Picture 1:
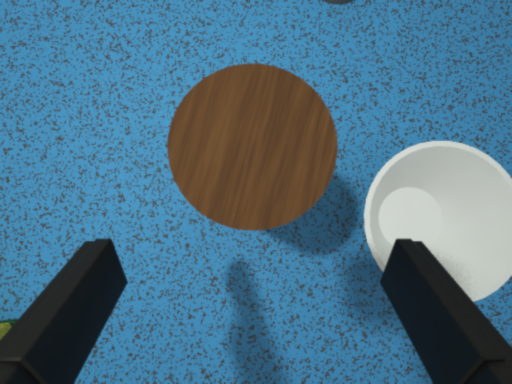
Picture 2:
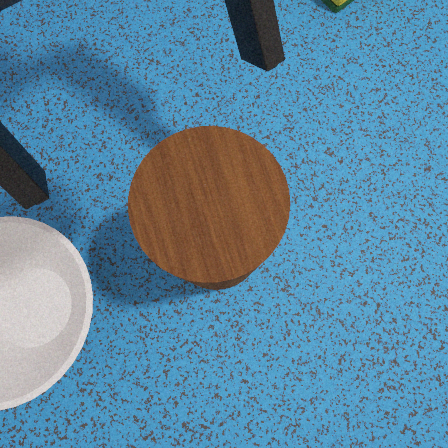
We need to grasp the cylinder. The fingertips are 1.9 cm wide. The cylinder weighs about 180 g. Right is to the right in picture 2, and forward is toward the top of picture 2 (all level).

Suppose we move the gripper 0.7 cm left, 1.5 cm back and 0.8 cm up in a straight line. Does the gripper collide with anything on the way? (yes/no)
no
